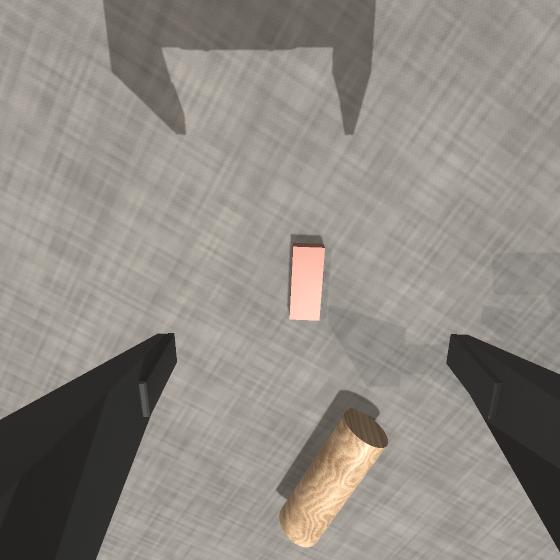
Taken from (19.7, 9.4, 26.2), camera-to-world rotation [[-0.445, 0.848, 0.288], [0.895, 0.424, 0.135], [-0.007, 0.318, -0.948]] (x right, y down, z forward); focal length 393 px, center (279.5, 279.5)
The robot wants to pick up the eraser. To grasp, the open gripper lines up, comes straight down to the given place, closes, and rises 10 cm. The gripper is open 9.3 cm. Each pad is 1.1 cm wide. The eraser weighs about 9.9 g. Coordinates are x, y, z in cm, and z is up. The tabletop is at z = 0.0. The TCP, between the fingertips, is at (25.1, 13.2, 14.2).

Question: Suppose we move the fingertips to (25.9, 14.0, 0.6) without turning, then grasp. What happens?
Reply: It's held firmly, and lifts cleanly.

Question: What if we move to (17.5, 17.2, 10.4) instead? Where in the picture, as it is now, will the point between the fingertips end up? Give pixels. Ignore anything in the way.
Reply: (487, 187)

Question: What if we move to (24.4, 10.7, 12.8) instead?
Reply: (257, 286)
